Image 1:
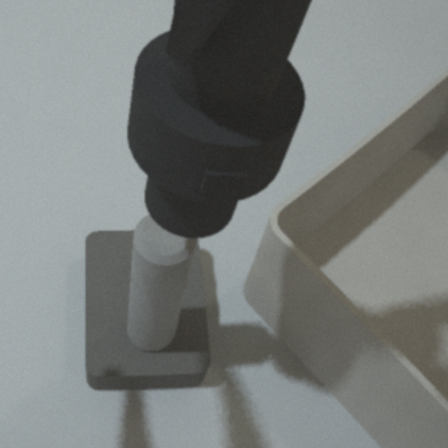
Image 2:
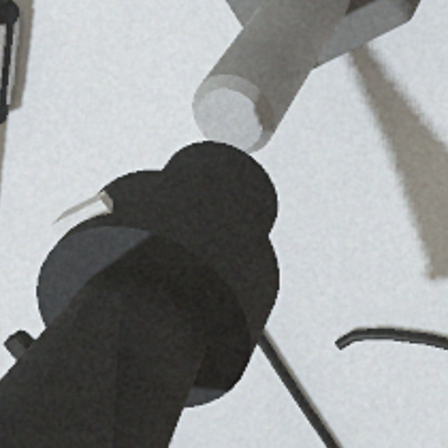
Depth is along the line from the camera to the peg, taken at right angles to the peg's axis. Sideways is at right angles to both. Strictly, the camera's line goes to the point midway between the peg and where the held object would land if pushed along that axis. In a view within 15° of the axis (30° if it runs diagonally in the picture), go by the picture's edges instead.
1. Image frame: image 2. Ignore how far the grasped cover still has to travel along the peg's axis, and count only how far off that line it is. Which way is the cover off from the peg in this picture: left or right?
right
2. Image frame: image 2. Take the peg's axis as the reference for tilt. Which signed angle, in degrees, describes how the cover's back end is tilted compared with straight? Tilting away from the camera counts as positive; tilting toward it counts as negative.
-4°
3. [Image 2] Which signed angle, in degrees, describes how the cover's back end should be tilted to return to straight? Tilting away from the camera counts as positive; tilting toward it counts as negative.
+4°
